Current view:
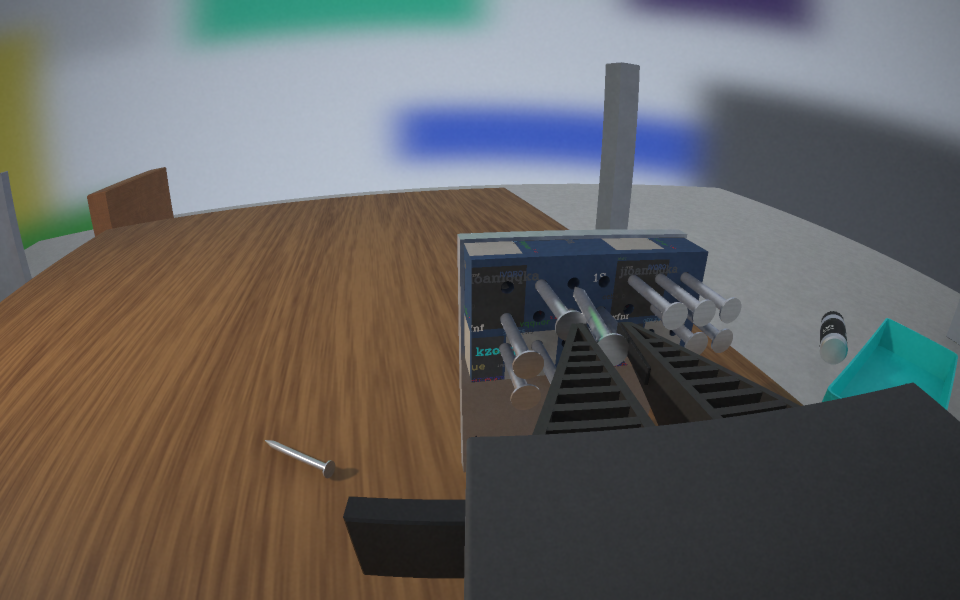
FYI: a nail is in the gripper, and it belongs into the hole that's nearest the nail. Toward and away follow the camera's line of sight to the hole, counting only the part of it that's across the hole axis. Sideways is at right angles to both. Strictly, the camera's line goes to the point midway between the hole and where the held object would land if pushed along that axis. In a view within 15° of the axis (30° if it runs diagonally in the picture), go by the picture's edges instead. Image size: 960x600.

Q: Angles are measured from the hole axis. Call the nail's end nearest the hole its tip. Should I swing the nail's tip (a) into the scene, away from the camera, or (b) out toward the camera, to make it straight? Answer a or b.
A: b

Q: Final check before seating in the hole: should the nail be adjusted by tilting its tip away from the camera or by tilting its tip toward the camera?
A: It should be adjusted by tilting its tip 8° toward the camera.

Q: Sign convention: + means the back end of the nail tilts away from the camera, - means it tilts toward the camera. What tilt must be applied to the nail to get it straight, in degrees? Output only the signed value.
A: +8

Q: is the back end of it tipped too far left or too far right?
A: left

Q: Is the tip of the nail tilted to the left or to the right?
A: The tip is tilted to the right.

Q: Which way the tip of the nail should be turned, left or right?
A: It should be turned to the left.
